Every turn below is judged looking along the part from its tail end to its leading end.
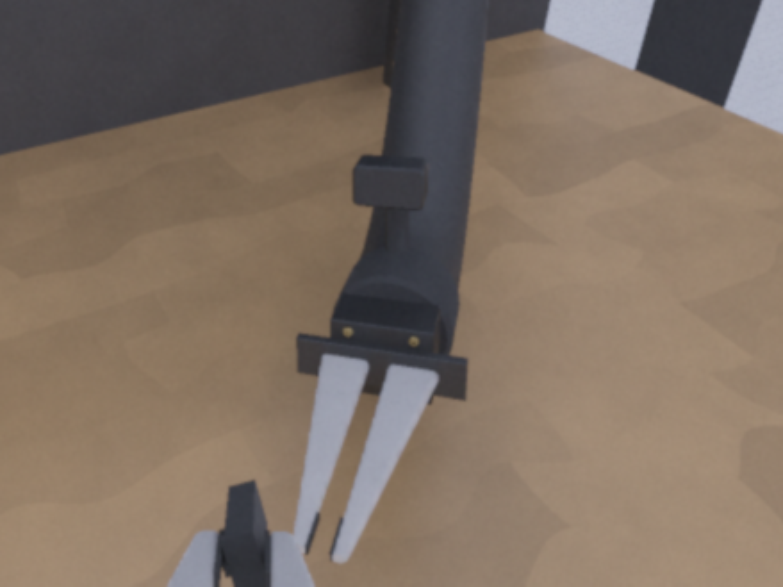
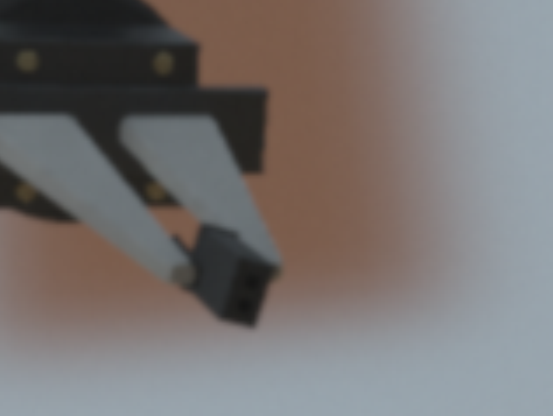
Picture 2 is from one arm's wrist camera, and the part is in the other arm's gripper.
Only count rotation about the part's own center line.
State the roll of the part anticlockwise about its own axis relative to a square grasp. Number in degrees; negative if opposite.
15.9

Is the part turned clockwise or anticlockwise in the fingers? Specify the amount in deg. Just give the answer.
15.9° anticlockwise
